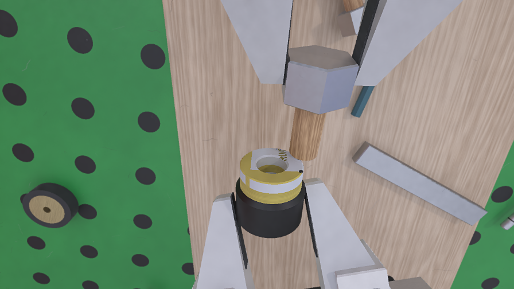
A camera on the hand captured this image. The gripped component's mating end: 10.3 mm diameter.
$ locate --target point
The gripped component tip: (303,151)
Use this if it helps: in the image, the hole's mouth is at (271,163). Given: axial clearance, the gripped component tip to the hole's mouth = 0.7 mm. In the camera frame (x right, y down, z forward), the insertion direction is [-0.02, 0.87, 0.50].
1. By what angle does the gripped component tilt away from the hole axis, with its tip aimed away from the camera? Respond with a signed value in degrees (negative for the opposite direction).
6
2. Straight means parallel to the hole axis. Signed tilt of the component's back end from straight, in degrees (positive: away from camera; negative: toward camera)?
-6°
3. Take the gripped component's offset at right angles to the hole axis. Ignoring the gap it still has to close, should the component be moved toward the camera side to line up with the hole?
Yes
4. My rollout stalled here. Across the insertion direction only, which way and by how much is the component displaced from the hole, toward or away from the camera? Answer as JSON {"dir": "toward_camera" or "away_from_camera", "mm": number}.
{"dir": "away_from_camera", "mm": 9}
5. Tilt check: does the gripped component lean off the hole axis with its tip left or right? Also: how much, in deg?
2 degrees left
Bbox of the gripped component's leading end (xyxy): [289, 143, 317, 160]
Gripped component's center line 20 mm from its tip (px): (312,102)
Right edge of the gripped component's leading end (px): (317,153)
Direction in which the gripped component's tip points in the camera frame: [-0.05, 0.81, 0.58]
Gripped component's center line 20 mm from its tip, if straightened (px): (309,99)
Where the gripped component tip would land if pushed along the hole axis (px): (303,153)
